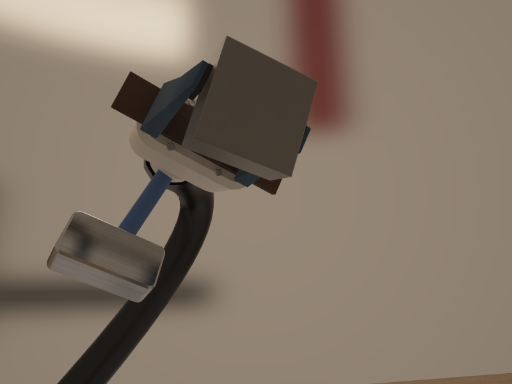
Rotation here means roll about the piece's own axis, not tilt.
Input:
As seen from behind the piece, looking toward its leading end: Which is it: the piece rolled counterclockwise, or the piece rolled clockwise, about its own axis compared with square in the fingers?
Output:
clockwise

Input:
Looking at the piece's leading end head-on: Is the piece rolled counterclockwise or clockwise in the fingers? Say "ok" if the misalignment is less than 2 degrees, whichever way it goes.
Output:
counterclockwise
